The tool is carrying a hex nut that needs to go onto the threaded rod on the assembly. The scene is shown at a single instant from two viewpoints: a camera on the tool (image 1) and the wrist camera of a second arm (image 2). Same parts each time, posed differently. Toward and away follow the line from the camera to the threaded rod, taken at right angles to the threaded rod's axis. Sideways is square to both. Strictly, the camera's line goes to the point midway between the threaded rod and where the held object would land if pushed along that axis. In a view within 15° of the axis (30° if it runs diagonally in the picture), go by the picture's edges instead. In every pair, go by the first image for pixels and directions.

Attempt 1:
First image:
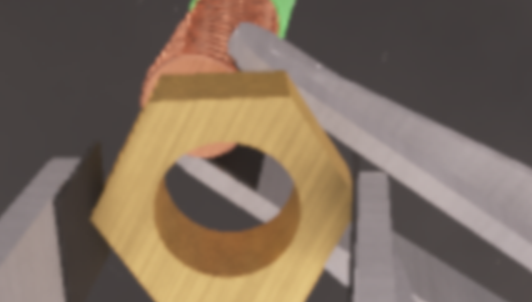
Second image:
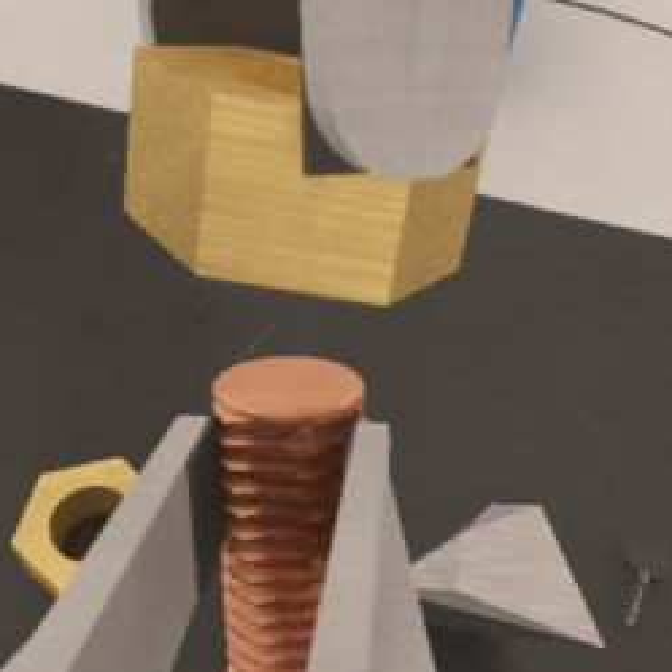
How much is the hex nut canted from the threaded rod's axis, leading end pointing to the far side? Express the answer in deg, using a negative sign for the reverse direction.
9
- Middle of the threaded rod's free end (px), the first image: (196, 108)

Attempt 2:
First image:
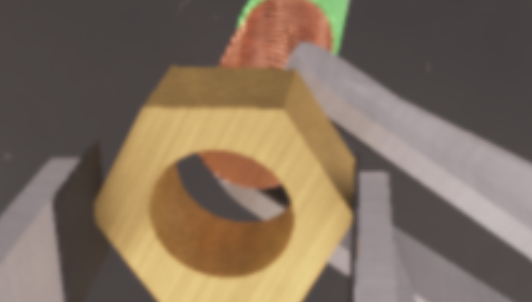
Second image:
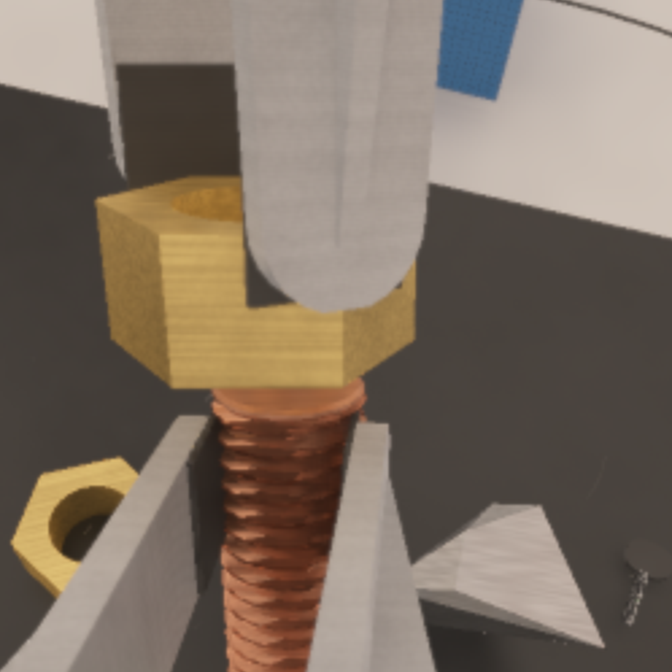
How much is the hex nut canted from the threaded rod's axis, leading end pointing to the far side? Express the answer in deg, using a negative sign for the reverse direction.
0
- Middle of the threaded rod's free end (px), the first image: (251, 136)

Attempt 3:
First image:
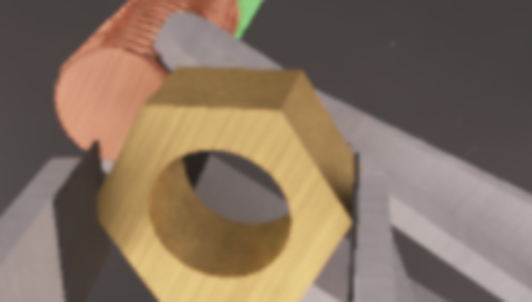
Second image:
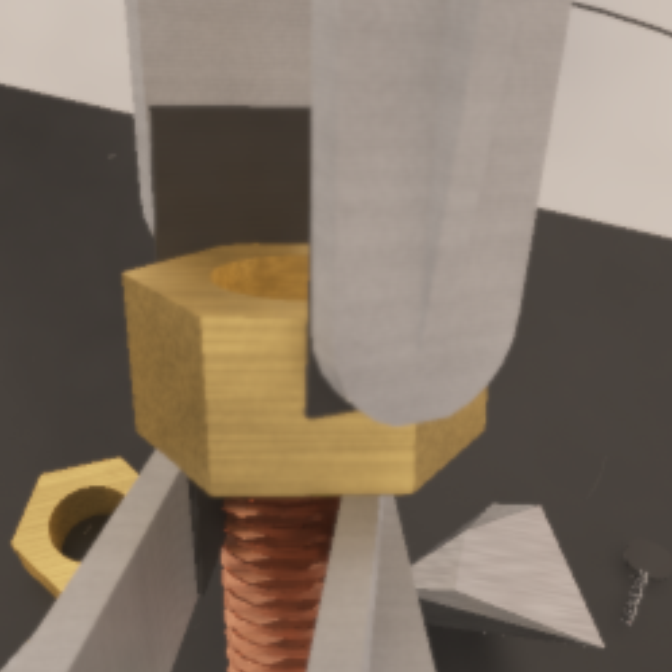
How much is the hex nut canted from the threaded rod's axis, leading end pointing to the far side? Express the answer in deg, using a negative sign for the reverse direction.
0
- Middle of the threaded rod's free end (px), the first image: (115, 108)

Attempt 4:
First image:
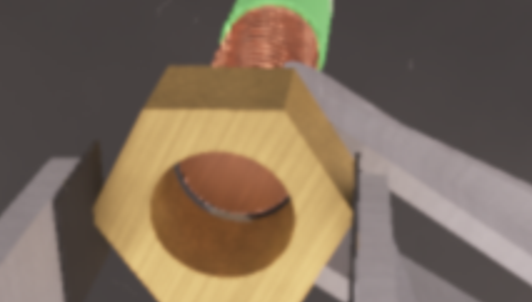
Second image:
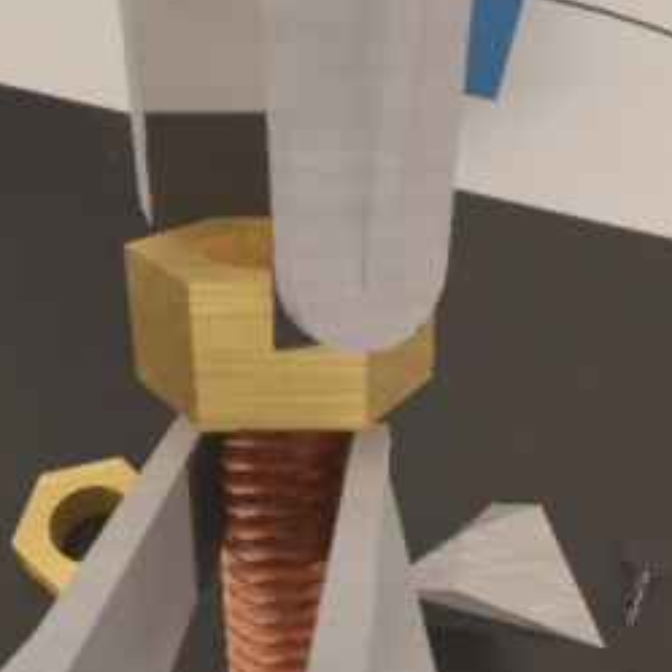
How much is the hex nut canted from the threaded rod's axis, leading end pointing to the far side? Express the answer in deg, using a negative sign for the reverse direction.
0
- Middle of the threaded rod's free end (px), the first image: (239, 162)
